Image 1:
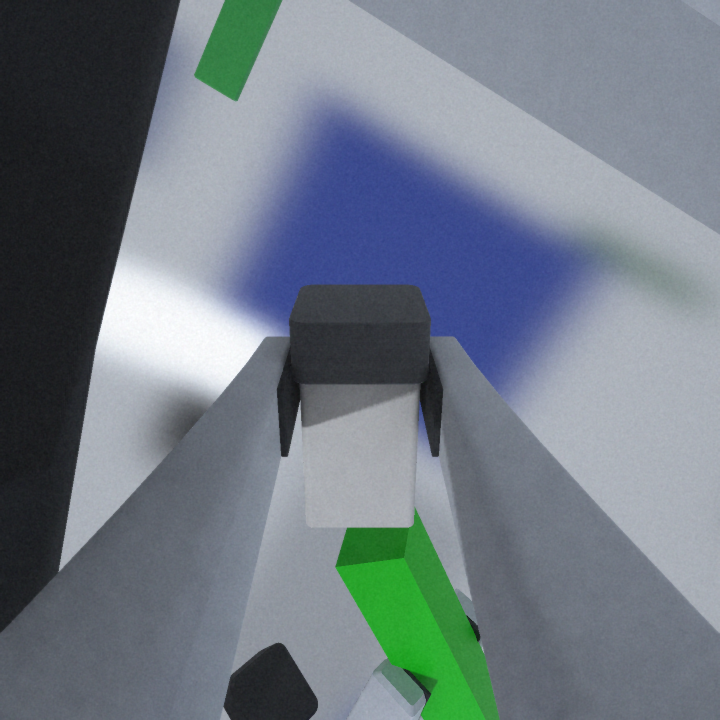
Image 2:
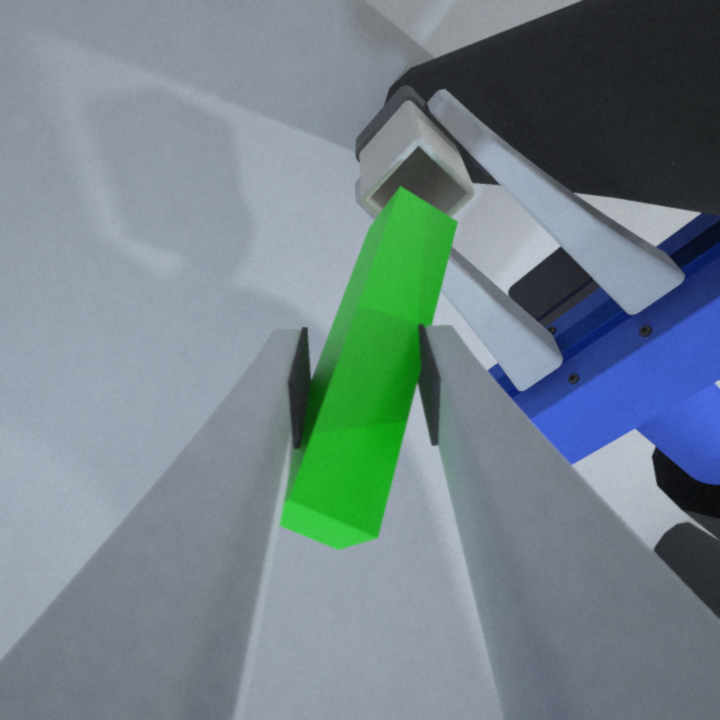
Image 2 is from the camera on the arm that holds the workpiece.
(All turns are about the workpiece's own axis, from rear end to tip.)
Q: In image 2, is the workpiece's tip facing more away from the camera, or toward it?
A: away
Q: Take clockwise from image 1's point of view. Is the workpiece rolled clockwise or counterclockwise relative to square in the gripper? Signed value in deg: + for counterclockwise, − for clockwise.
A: +28
